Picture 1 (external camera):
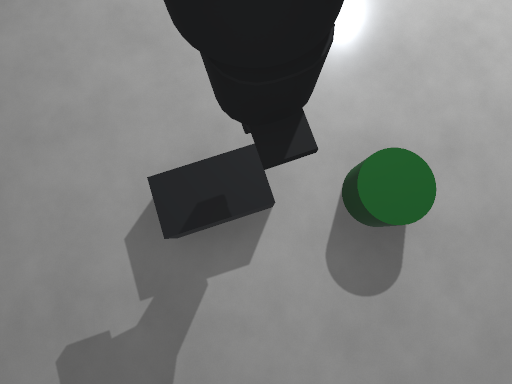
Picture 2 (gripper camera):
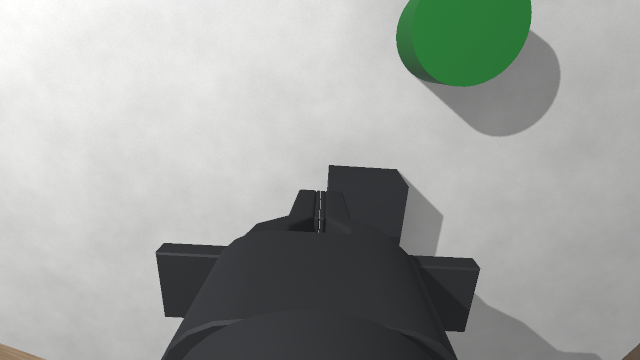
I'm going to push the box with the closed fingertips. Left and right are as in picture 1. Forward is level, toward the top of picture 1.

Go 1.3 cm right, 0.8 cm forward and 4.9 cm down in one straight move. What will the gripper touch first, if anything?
Nothing
